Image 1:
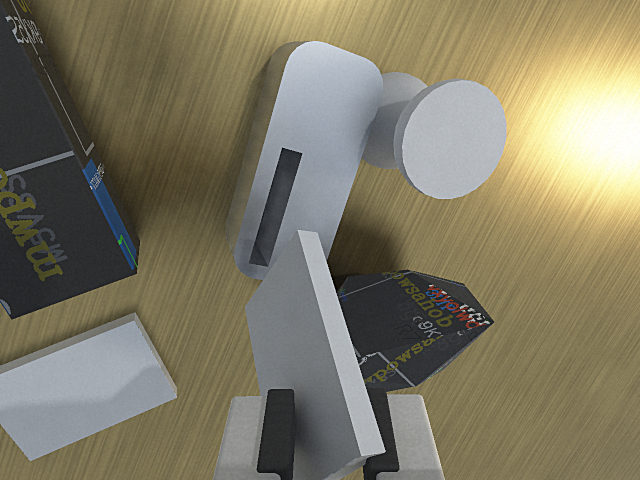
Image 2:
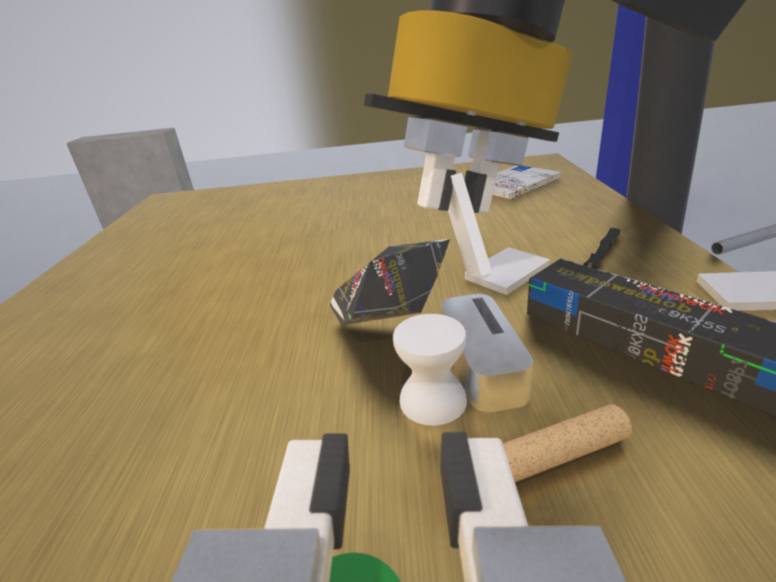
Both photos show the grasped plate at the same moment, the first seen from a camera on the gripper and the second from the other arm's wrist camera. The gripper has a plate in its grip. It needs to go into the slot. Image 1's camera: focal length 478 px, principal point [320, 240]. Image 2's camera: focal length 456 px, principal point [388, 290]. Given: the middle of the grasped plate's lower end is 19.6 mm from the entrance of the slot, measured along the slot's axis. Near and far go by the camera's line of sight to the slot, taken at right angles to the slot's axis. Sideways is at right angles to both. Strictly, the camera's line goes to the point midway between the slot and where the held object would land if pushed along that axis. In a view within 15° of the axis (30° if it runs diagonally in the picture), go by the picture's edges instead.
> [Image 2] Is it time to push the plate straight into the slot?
Not yet. Swing the plate's back end 17° to the right and 26° toward the viewer, pivoting on its leading end. Move the plate 4.7 mm to the right and 12.6 mm toward the viewer. Then push it straight in.
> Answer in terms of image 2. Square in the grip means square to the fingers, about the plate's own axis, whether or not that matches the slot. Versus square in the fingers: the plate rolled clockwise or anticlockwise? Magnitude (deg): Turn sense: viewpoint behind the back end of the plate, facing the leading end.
Clockwise, 29°
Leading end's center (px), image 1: [278, 272]
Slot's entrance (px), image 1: [274, 209]
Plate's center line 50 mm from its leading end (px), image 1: [318, 444]
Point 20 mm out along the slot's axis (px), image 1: [289, 230]
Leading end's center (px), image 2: [479, 275]
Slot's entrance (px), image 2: [487, 314]
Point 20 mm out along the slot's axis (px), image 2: [487, 285]
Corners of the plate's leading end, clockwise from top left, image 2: [468, 277], [477, 274], [492, 273], [481, 276]
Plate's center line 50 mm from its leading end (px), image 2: [455, 195]
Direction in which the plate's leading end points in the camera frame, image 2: [0.29, 0.96, 0.01]
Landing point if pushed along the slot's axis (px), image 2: [479, 303]
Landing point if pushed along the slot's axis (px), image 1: [265, 247]
